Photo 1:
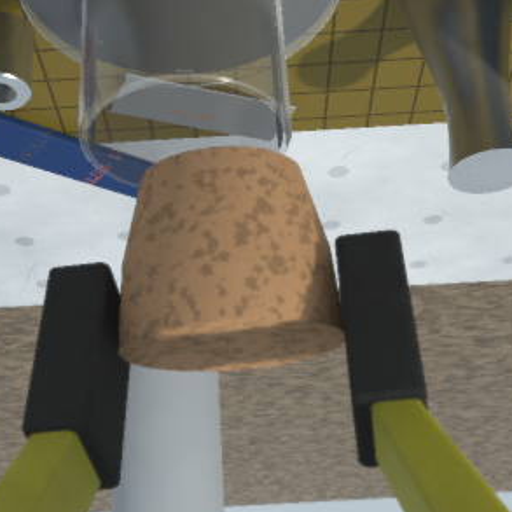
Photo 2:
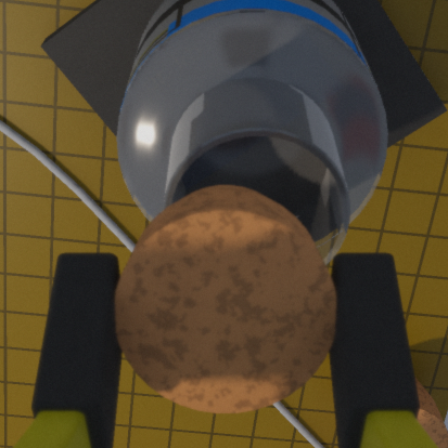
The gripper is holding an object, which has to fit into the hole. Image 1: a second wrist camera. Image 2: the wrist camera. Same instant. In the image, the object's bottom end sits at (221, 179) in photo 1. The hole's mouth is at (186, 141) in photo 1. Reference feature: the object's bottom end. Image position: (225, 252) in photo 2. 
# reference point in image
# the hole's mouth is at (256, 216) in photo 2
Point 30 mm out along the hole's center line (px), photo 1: (191, 312)
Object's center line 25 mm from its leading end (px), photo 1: (232, 337)
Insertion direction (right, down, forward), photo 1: [-0.05, -0.89, 0.45]
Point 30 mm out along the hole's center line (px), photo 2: (262, 304)
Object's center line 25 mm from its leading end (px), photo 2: (225, 312)
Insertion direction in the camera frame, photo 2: [0.00, -0.49, 0.87]
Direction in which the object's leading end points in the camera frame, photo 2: [0.00, -0.36, 0.93]
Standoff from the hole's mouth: 9.4 mm
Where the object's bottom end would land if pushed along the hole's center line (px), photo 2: (225, 227)
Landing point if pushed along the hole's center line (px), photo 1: (218, 128)
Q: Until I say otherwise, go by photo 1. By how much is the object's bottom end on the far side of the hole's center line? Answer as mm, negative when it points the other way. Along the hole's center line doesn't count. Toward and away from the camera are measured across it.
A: -3.2
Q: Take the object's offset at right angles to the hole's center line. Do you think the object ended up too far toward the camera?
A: Yes
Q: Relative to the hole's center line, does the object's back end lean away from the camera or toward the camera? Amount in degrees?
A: Away, 8 deg
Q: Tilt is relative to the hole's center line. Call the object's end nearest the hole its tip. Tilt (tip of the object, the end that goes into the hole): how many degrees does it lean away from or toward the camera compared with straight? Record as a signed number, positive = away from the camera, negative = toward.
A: -8°
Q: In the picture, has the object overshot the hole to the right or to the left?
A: It has overshot to the right.
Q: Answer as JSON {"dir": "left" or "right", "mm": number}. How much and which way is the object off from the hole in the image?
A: {"dir": "right", "mm": 5.3}
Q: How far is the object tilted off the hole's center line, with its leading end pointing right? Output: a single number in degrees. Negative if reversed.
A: -1
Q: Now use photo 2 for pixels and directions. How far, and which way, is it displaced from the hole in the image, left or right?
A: 5.8 mm left
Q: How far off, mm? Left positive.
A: 5.8 mm
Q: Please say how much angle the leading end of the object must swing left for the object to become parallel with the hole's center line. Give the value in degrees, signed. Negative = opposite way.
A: 0
